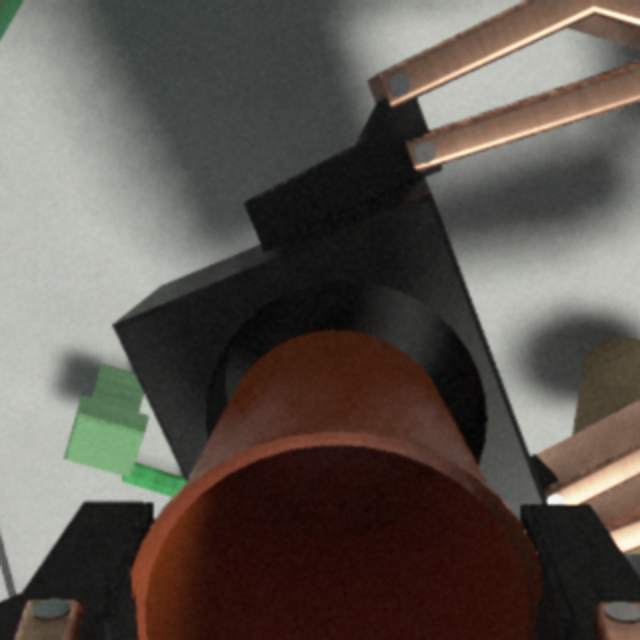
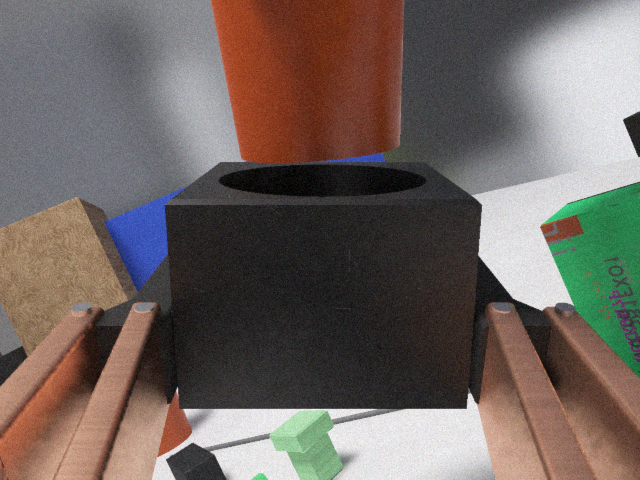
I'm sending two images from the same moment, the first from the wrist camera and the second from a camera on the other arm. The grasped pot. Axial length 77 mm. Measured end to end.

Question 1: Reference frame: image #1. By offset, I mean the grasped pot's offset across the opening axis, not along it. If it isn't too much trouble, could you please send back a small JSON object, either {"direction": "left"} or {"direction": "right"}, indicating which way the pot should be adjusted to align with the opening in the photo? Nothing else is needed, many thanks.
{"direction": "right"}
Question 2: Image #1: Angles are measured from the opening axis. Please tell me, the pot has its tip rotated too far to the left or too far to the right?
Too far to the left.
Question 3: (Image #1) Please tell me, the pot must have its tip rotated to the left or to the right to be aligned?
To the right.
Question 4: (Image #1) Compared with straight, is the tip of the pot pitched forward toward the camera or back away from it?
The tip is pitched forward toward the camera.
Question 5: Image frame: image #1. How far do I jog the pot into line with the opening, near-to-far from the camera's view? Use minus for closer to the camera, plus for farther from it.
-1.6 mm
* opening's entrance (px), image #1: [345, 422]
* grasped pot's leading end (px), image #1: [336, 439]
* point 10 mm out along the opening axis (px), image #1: [343, 436]
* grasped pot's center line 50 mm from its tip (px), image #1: [336, 546]
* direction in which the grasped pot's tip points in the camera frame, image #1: [0.00, -0.38, 0.92]
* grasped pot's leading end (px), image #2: [320, 150]
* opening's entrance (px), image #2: [322, 177]
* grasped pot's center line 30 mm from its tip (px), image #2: [311, 39]
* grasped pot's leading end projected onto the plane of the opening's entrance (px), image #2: [320, 176]
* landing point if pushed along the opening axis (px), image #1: [338, 428]
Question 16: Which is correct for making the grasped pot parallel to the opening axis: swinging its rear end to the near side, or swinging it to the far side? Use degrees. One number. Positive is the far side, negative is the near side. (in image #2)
1
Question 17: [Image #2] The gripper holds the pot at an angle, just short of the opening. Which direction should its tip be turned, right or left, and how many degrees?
Left, 5 degrees
